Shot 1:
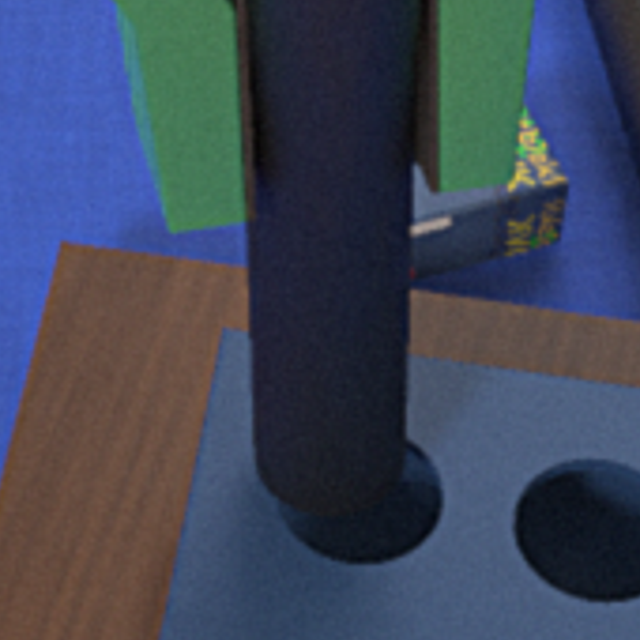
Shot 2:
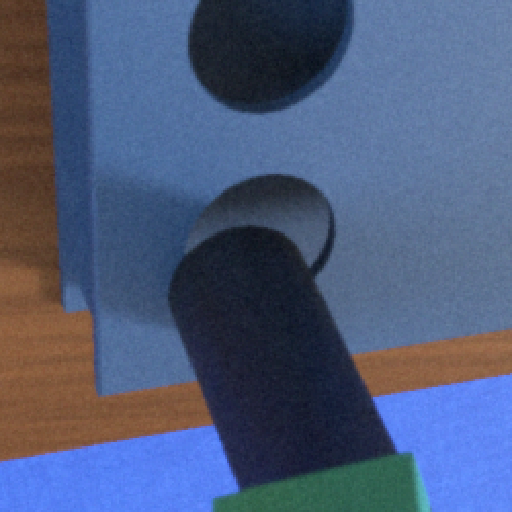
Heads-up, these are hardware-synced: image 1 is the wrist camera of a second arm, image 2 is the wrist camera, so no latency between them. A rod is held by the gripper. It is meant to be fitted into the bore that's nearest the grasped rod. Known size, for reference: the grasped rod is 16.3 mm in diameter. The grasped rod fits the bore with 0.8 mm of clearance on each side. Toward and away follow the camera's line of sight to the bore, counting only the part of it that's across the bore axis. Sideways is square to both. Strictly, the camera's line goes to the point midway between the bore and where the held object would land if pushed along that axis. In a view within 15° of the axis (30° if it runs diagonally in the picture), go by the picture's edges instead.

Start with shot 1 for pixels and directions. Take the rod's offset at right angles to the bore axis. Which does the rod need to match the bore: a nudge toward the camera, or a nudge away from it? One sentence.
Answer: It needs a nudge toward the camera.
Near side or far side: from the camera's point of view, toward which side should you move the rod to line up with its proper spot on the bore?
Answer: Near side
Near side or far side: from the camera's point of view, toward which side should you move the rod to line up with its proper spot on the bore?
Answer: Near side
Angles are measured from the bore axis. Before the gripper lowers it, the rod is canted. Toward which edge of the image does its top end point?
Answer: Left
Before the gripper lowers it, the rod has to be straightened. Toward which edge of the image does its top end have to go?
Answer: Right
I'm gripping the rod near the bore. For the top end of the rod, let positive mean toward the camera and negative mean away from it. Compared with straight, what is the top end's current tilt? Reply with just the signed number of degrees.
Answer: -2
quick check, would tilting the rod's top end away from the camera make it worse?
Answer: yes
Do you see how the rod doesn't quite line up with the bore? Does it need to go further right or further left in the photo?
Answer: It needs to go further right.
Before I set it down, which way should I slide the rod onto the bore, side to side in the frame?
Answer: Right
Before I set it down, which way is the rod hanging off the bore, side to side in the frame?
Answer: Left
